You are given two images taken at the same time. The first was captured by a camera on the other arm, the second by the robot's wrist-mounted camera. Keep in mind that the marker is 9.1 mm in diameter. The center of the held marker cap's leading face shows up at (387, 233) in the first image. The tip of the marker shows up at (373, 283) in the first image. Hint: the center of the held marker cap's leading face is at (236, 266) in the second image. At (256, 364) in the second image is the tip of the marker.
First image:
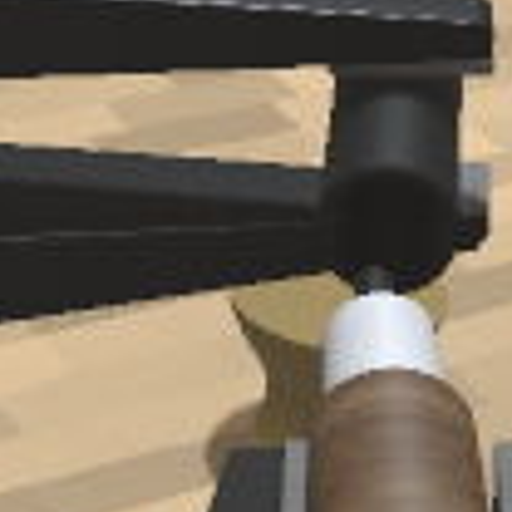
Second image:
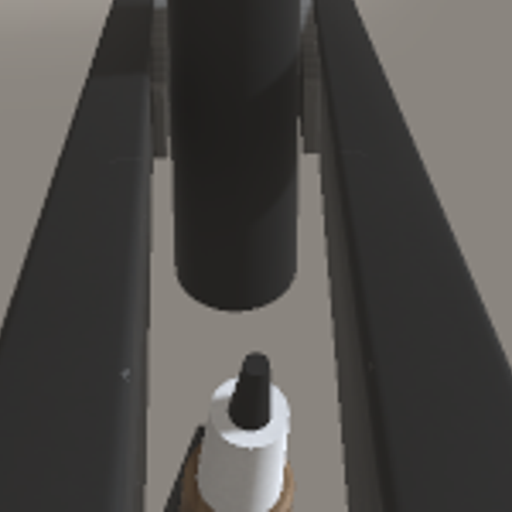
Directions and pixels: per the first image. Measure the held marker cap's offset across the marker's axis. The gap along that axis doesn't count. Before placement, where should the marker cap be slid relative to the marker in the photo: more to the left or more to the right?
It should be slid more to the left.
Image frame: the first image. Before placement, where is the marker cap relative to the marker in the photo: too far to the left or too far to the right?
It's too far to the right.
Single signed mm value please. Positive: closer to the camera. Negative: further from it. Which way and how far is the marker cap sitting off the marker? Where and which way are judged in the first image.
-3.3
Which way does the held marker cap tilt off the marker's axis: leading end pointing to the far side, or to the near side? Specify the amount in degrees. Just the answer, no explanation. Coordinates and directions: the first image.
6 deg to the near side
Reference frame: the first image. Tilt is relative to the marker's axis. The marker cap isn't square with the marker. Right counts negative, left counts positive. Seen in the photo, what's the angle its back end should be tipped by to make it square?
5°
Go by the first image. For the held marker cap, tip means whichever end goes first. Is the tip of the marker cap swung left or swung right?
It's swung left.
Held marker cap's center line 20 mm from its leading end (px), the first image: (394, 133)
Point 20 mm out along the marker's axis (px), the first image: (360, 153)
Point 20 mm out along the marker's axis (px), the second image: (277, 228)
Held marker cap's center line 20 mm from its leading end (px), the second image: (234, 104)
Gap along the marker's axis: 12.3 mm
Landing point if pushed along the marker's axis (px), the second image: (225, 347)
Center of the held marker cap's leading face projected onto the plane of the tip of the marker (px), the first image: (396, 317)
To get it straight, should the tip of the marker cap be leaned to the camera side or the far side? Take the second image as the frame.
Lean it 5° to the far side.
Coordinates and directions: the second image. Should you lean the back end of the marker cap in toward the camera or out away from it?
toward
